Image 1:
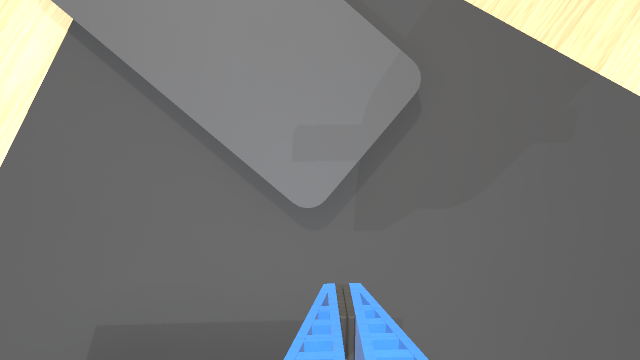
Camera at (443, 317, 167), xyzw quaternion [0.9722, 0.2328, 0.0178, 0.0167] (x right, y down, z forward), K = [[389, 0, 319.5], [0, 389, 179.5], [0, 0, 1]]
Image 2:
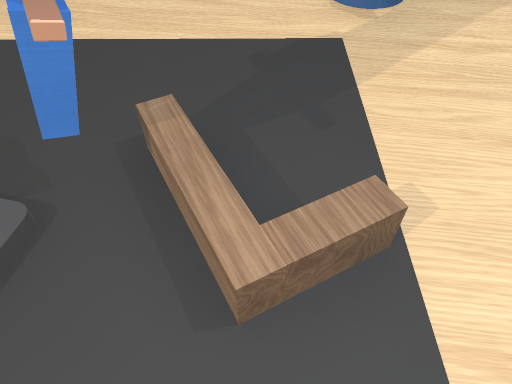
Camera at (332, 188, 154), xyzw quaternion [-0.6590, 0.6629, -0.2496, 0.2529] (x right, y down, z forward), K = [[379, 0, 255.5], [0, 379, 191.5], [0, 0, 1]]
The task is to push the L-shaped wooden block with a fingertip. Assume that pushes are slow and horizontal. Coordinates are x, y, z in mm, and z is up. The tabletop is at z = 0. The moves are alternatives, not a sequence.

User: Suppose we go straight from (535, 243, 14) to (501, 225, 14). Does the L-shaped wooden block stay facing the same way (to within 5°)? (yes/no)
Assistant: yes

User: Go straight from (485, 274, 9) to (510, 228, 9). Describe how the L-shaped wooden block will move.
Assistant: It slides, and turns clockwise by about 25° (seen from above).
